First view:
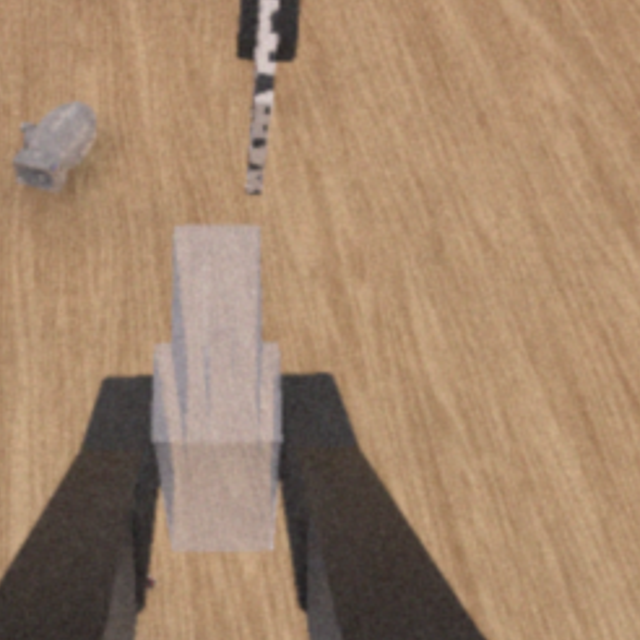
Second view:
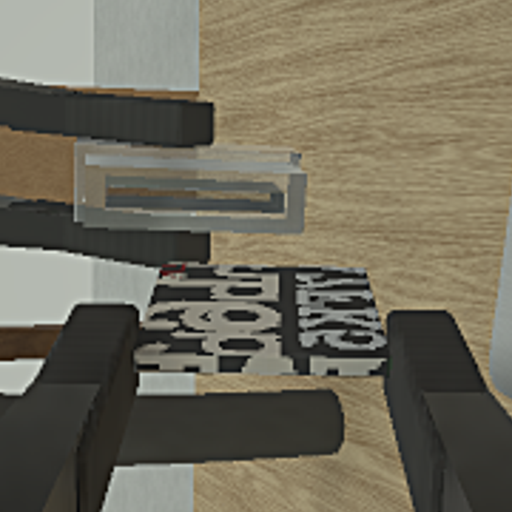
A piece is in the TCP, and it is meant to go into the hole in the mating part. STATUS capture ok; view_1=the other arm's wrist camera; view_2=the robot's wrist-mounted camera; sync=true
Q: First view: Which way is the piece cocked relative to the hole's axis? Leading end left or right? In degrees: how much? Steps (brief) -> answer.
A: Leading end at [258, 153]
20 mm back along its center line: [266, 19]
If it were straight, that would be at [255, 33]
The difference has a component of 10.8 px right
At about 7.47 px/mm, that's 10.8 / 7.47 = 1.4 mm
Its tail end leans asin(1.4 / 20) = 4° that way, so its leading end points left
=> 4° left

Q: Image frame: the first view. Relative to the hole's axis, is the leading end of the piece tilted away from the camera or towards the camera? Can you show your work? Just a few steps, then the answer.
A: Leading end at [258, 153]
20 mm back along its center line: [266, 19]
If it were straight, that would be at [255, 33]
The difference has a component of 15.1 px towards the camera
At about 5.3 px/mm, that's 15.1 / 5.3 = 2.8 mm
Its tail end leans asin(2.8 / 20) = 8° that way, so its leading end points away from the camera
=> Away

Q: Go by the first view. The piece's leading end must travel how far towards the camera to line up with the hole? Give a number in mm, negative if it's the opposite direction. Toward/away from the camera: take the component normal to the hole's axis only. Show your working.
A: Leading end at [258, 153], hole at [219, 299]
Gap along the axis ≈ 24.7 mm
Pushed straight in, it lands at [262, 324]
Its miss has a component of 25.5 px away from the camera
Scale that way ≈ 4.19 px/mm
Offset = 25.5 / 4.19 = 6.1 mm
=> 6.1

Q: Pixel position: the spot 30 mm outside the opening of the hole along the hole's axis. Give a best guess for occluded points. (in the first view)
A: [218, 90]

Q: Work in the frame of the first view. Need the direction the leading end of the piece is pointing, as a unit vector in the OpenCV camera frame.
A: [-0.08, 0.94, -0.32]

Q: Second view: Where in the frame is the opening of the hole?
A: [196, 200]

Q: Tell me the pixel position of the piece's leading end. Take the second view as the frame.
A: [263, 273]

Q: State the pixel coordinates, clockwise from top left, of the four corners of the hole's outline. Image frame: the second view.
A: [106, 187], [285, 194], [284, 213], [105, 207]

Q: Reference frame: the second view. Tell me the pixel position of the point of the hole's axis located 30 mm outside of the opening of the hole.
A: [219, 238]

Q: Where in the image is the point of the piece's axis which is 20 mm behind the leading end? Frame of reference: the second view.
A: [262, 325]

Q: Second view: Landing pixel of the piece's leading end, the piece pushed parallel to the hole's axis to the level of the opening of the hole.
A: [238, 237]

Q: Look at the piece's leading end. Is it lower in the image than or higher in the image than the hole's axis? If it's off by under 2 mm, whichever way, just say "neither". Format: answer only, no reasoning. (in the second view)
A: Lower

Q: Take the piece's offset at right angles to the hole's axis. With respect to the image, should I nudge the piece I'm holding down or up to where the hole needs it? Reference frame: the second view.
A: up
